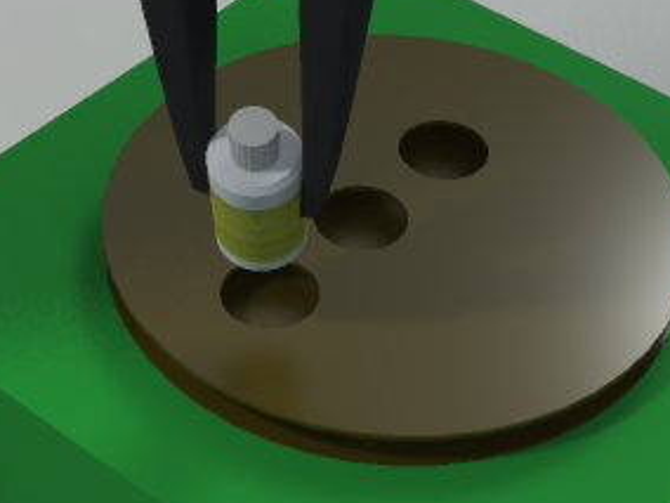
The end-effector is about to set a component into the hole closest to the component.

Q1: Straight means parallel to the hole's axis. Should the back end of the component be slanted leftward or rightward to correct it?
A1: It should be slanted rightward.
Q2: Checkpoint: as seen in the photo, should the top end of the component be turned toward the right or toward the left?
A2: right
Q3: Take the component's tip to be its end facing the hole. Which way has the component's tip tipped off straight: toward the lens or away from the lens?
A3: Away from the lens, by 13.1°.
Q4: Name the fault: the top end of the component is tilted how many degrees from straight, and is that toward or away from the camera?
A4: 13.1 degrees toward the camera
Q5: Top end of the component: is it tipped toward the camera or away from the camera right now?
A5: toward
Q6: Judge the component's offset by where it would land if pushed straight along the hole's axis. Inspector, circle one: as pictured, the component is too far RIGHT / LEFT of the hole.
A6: Left
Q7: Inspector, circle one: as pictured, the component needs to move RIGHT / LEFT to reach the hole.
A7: Right
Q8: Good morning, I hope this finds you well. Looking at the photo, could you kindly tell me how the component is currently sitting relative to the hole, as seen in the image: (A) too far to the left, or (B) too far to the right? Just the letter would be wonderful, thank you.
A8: A
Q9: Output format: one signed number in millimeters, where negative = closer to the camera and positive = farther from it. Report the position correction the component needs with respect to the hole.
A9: 6.5
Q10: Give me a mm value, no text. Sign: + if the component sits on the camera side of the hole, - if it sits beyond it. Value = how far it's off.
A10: 6.5
